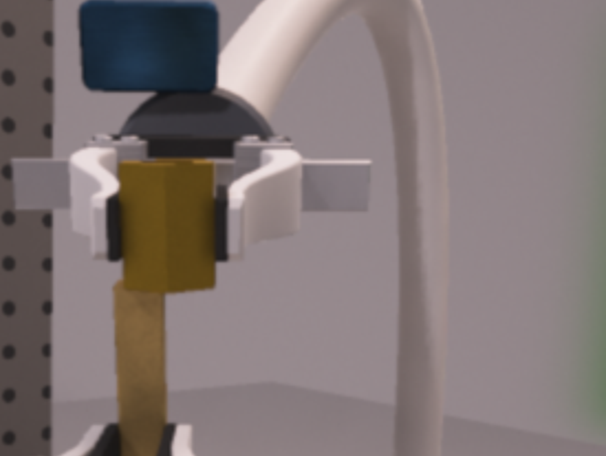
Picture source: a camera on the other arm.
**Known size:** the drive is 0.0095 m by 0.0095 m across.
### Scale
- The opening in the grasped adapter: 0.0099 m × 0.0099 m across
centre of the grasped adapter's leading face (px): (170, 284)
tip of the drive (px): (139, 283)
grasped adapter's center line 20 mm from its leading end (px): (168, 179)
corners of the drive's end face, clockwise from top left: (118, 279), (164, 279), (161, 287), (112, 287)
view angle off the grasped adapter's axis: 80°
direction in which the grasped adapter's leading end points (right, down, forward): [0.01, 0.96, 0.29]
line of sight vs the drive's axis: 80°
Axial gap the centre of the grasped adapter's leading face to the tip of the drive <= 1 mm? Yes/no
yes
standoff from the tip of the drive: 0 mm
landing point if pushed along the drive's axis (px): (170, 286)
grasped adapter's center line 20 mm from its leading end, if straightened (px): (168, 179)
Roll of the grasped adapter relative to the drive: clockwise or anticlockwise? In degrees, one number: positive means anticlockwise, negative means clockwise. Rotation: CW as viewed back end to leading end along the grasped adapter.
0
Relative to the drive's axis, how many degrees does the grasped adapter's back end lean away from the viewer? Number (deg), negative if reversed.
0
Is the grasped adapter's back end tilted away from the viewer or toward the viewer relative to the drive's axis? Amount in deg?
0°
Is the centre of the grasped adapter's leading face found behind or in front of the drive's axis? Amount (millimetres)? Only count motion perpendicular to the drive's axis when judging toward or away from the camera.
Unclear from this view: probably between 7 mm in front and 4 mm behind. I'd look again from closer, or from another side.
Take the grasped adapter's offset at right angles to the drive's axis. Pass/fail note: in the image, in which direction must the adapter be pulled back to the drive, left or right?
Left
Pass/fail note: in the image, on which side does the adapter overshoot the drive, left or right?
Right
